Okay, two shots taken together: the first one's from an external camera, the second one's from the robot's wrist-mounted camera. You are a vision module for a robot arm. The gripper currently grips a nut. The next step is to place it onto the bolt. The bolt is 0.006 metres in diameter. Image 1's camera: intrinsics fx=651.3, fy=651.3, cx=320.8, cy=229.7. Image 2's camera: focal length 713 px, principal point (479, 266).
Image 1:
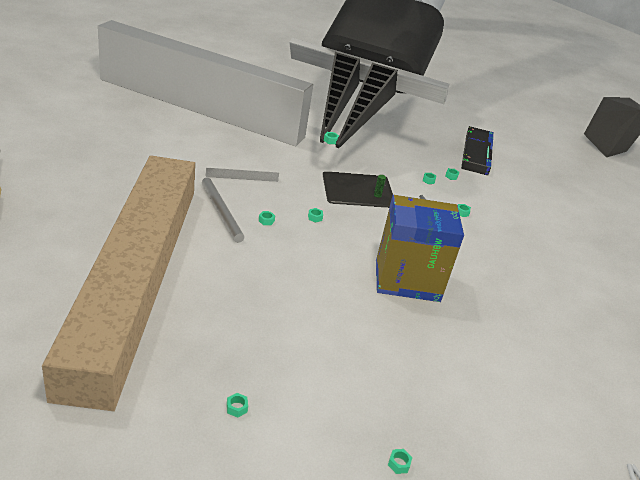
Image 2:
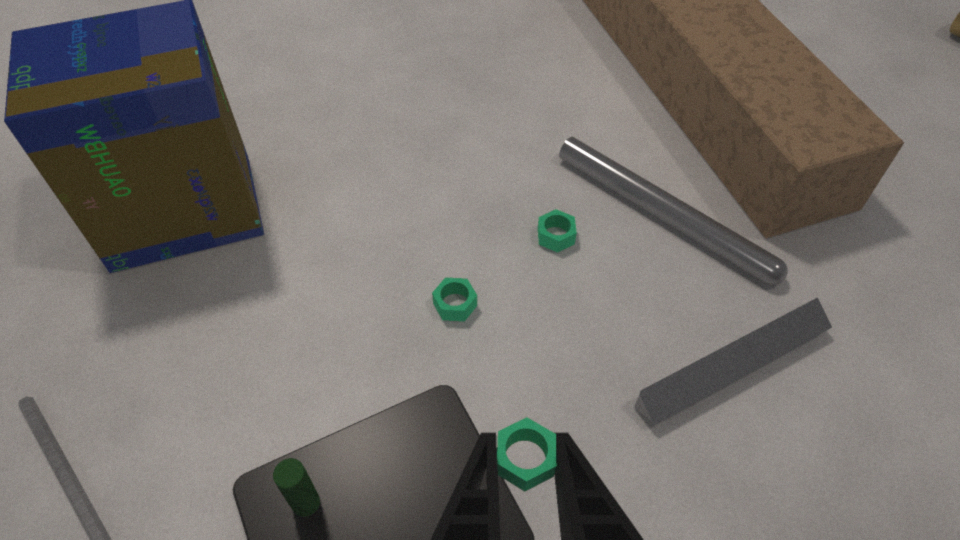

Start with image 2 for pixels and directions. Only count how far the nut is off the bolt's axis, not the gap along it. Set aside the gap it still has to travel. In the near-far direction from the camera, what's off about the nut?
It's too near the camera.

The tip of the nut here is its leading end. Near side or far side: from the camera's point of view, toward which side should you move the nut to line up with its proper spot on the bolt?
Far side

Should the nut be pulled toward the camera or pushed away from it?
pushed

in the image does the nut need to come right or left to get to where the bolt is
left

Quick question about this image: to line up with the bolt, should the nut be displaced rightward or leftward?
It should be displaced leftward.

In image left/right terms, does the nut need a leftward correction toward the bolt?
Yes
